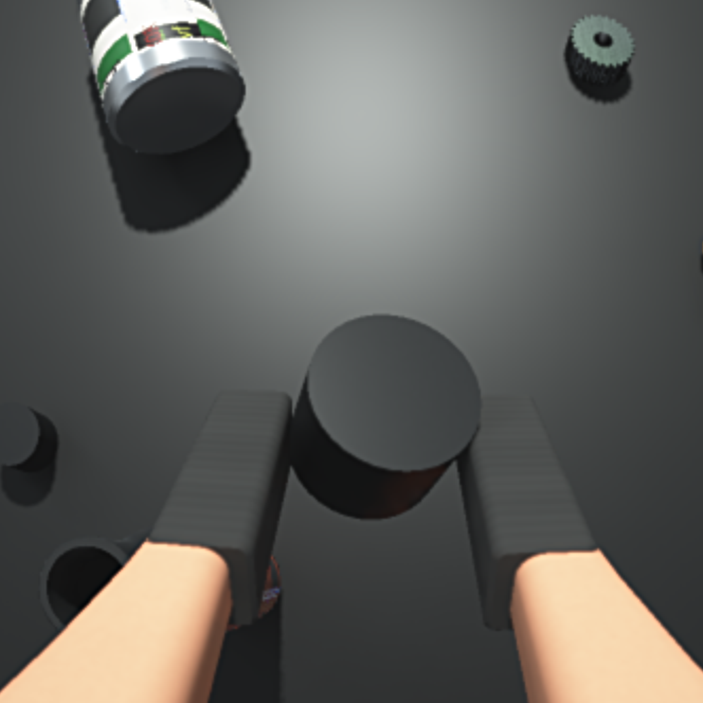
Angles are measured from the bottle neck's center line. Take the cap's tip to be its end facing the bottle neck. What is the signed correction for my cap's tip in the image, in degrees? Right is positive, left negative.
14°

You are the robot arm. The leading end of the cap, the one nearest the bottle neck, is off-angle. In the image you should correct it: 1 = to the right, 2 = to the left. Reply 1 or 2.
1

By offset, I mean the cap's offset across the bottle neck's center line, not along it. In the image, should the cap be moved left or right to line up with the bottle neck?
Left

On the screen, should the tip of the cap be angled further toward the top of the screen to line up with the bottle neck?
Yes

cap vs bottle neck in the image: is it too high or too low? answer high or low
high

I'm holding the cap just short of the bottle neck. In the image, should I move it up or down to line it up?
down

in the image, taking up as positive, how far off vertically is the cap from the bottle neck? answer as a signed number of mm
+20 mm
